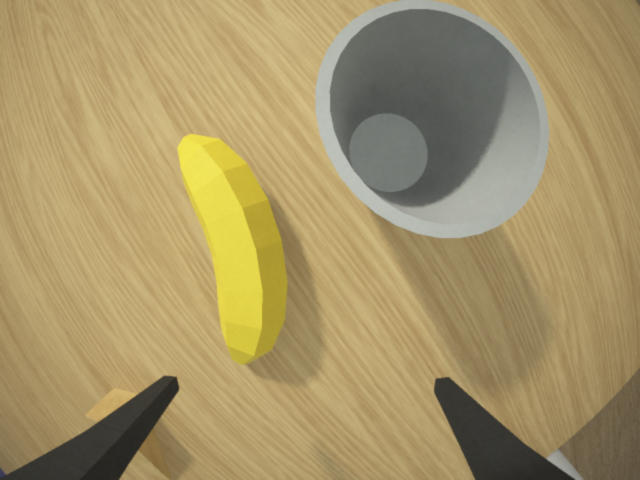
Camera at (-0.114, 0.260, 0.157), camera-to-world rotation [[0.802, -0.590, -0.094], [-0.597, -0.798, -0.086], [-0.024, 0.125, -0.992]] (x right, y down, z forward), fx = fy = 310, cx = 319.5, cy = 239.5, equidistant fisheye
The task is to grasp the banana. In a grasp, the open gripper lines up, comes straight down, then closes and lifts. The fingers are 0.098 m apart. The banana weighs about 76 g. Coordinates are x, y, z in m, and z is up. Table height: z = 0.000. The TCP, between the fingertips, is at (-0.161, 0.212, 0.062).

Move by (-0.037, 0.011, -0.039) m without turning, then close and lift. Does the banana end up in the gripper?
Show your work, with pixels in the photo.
Open fingertips: (153, 356) and (333, 366)
Their height above the table: 0.023 m
Way in: clear.
Between the pads: nothing. They close 0.002 m to the side of it.
Answer: No.
